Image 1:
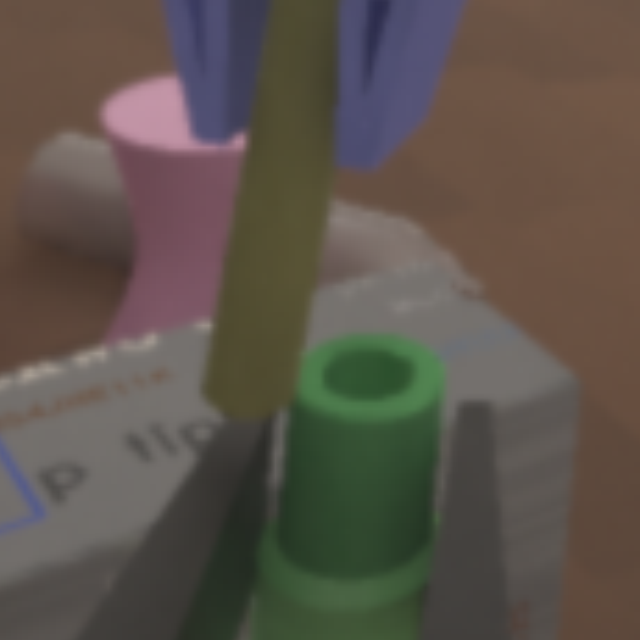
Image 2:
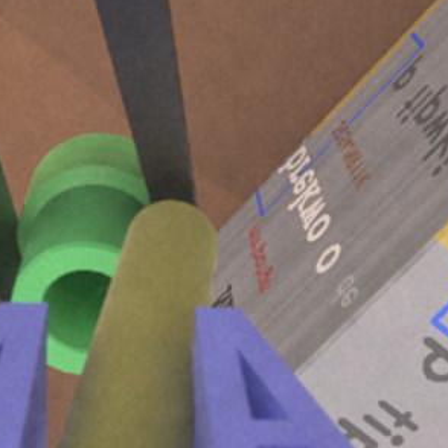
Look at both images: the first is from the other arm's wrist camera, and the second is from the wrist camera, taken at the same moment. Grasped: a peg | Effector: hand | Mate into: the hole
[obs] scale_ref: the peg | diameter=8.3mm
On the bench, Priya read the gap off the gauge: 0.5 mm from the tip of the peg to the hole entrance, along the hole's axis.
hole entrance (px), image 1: (368, 372)
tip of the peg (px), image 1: (247, 397)
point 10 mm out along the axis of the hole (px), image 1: (378, 265)
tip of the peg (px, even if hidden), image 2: (173, 239)
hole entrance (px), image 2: (85, 311)
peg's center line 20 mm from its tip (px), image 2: (148, 348)
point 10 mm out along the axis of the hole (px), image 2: (77, 367)
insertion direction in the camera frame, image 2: [0.04, -0.31, 0.95]
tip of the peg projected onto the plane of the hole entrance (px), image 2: (173, 237)
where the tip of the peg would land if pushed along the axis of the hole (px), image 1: (247, 402)

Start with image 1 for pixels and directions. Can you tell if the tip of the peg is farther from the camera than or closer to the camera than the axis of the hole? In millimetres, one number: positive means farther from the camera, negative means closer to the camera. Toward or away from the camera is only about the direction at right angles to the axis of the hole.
-4

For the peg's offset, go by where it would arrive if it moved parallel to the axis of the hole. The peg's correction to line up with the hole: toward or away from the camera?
Away

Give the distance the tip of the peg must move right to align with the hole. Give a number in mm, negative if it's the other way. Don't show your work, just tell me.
10

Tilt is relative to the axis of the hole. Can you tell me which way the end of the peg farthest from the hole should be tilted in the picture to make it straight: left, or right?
Left

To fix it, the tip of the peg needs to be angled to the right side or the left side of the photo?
It needs to be angled to the right side.

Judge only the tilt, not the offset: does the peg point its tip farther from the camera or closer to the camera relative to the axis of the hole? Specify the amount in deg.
3° farther
